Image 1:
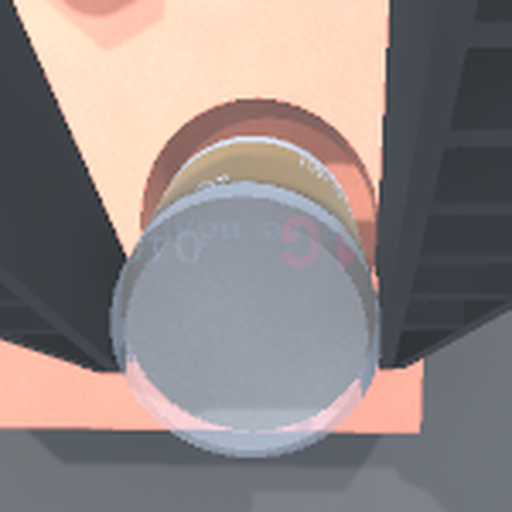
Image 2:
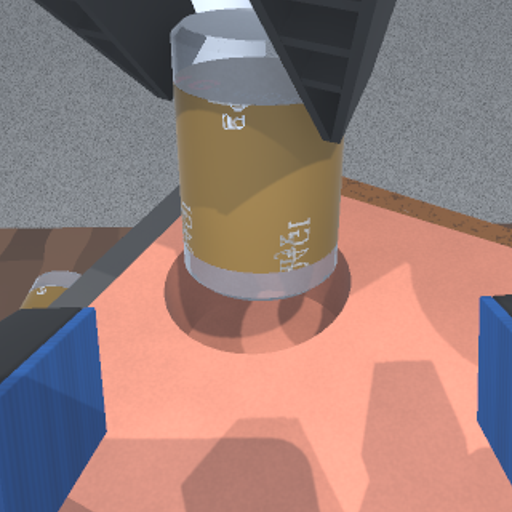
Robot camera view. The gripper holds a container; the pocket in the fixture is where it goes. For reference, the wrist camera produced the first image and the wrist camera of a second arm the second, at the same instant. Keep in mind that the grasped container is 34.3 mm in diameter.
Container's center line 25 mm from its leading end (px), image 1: [254, 278]
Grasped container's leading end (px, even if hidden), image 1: [258, 239]
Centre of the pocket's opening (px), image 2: [257, 279]

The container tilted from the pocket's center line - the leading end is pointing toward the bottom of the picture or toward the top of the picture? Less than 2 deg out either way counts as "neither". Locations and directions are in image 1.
Up
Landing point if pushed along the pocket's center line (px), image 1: [259, 239]
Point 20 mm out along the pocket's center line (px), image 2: [250, 213]
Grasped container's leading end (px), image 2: [261, 263]
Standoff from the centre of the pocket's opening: 3.8 mm
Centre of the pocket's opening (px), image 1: [260, 229]
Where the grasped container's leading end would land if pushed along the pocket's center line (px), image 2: [262, 275]

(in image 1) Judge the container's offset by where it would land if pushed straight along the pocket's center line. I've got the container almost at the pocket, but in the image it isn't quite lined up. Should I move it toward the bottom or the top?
top

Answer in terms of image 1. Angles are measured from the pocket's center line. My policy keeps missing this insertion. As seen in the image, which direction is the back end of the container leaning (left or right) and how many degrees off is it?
Right, 3 degrees

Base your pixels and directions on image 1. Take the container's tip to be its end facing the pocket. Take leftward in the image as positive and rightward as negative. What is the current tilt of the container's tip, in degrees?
3°
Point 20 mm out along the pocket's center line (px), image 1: [250, 227]

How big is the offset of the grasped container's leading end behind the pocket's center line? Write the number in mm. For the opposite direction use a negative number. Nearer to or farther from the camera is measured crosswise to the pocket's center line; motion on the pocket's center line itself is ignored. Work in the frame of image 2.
1.3

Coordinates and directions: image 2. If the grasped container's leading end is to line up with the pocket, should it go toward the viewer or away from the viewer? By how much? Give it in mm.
1.3 mm toward
